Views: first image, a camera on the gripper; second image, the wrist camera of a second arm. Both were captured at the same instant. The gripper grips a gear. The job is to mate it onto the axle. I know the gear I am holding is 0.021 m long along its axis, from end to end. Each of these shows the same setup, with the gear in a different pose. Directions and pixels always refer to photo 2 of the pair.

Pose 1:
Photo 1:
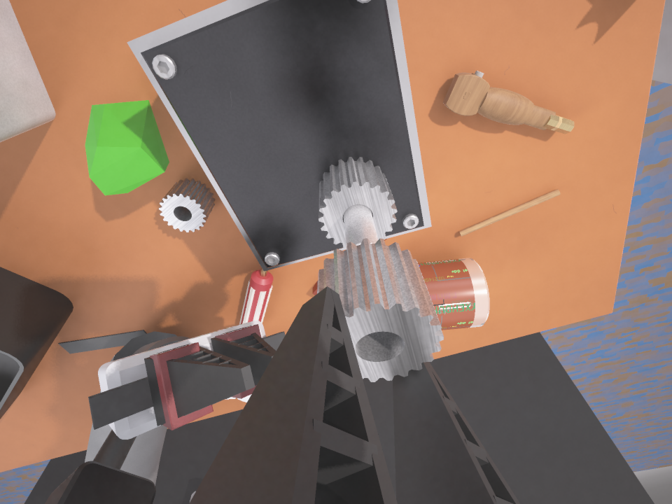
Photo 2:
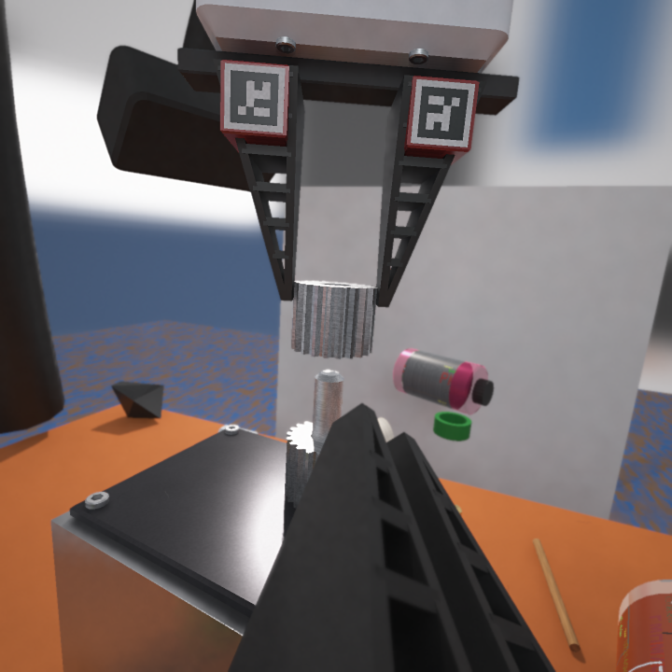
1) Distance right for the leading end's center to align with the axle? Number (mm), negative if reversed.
0.0
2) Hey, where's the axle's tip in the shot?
(329, 372)

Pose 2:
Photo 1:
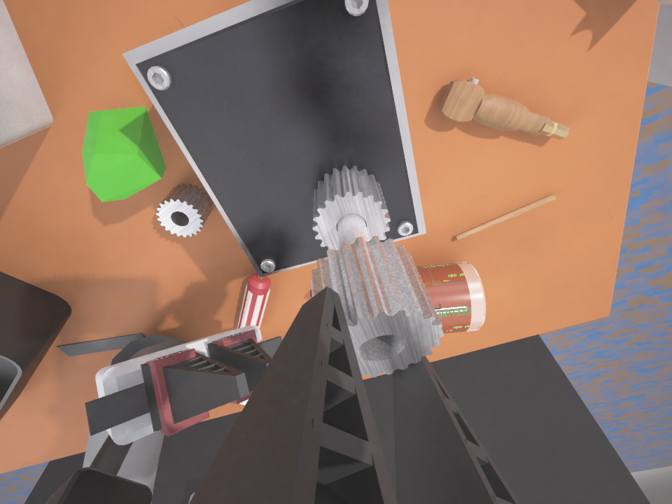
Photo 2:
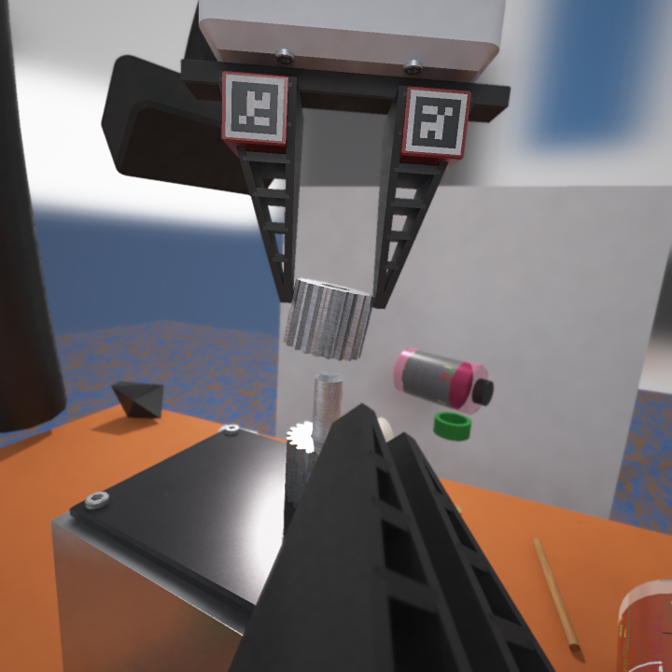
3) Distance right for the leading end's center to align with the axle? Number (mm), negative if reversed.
3.2
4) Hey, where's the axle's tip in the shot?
(329, 372)

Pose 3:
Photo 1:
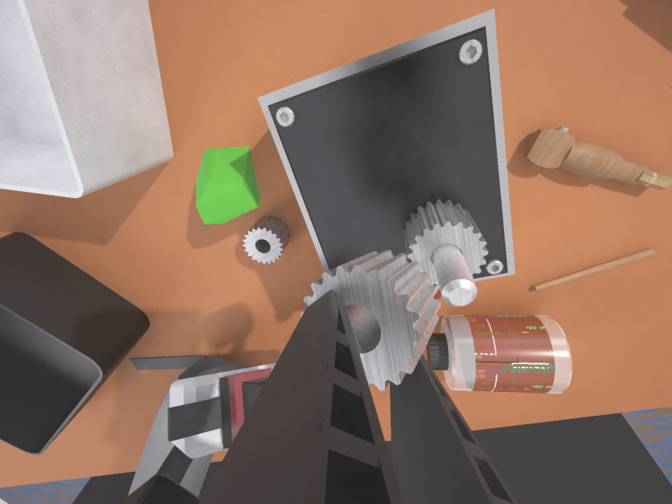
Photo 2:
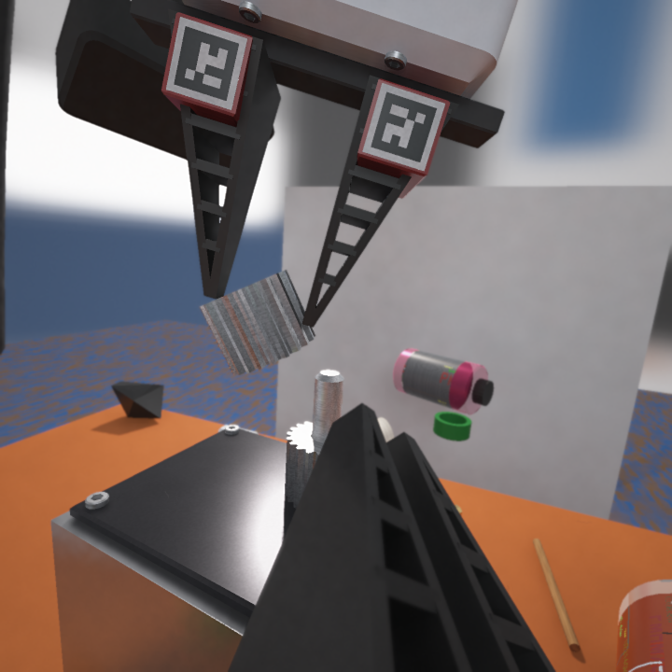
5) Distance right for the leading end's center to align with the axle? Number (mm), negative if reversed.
17.9
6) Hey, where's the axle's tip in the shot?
(329, 372)
